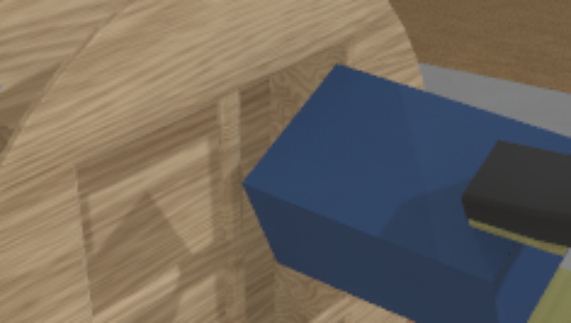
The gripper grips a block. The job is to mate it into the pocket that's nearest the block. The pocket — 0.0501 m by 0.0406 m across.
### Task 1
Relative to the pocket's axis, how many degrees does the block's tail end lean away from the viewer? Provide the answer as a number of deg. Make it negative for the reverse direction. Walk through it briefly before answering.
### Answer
If it were straight, the block would be seen about 57° from end-on
It's seen about 60° from end-on
Its tail end leans 60 - 57 = 3° away from the viewer, so its tip points toward the viewer
Answer: 3
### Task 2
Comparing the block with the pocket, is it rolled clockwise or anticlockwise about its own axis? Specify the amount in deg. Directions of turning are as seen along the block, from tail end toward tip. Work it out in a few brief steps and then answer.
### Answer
Across its tip, its midline runs from (259, 224) to (349, 107)
Matched to the pocket, that would run from (254, 194) to (352, 137)
So it's rolled about 27° anticlockwise
Answer: anticlockwise, 27 degrees
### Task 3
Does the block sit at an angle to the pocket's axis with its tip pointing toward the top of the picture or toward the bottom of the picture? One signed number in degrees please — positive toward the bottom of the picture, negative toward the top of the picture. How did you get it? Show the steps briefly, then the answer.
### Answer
Tip at (306, 164)
50 mm back along its center line: (462, 222)
If it were straight, that would be at (461, 212)
The difference has a component of 9.1 px toward the bottom of the picture
At about 3.88 px/mm, that's 9.1 / 3.88 = 2.3 mm
Its tail end leans asin(2.3 / 50) = 3° that way, so its tip points toward the top of the picture
Answer: -3
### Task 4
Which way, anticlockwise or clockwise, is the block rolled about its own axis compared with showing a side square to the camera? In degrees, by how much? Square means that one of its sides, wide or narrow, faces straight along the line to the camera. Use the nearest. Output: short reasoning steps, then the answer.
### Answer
Across its tip, its midline runs from (259, 224) to (349, 107)
Square to the camera, that would run from (277, 240) to (335, 87)
So it's rolled about 31° clockwise
Answer: clockwise, 31 degrees
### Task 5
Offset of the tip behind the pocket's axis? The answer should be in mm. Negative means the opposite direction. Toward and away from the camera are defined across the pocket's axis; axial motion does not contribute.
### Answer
-4.3
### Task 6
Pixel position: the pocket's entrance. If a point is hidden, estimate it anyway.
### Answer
(300, 133)
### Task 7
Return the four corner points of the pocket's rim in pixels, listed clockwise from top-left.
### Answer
(242, 93), (351, 44), (349, 167), (246, 229)
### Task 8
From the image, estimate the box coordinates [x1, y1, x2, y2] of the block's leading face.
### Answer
[241, 63, 361, 262]
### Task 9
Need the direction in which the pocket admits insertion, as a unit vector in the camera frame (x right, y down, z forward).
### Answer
[-0.82, -0.23, 0.53]
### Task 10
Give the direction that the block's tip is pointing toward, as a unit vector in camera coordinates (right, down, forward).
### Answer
[-0.83, -0.28, 0.49]
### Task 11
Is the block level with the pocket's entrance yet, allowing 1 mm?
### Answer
no
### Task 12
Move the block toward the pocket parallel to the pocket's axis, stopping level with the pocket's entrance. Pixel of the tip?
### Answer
(284, 157)
